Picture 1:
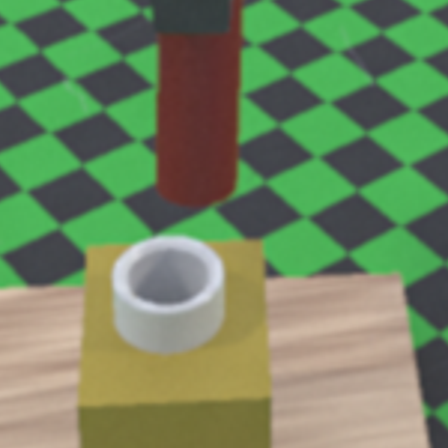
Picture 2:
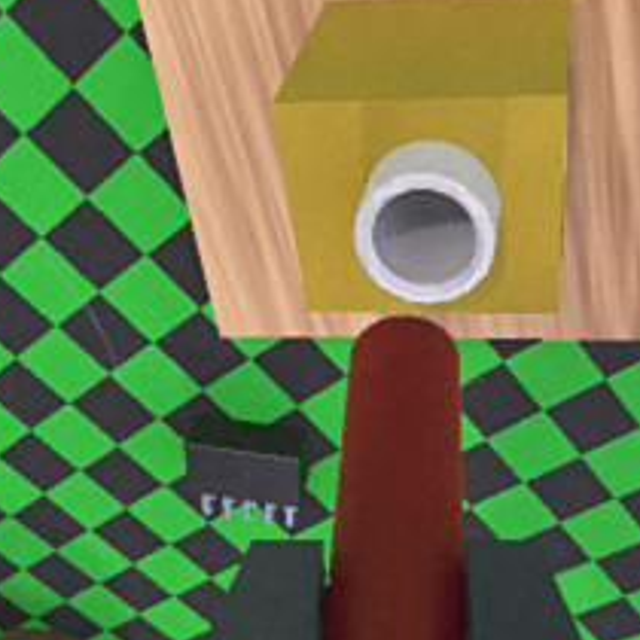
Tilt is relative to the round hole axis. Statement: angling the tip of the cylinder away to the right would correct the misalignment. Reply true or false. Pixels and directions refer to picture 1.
true

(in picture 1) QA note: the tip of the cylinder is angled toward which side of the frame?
Left

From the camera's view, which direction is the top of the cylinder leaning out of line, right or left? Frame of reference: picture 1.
Right

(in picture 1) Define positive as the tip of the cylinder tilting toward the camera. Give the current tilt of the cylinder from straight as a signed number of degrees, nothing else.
6

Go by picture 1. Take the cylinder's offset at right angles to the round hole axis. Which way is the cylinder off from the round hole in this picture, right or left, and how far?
Right, 5.0 mm

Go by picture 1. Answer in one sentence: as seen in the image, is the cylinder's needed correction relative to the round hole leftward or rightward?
Its needed correction is leftward.
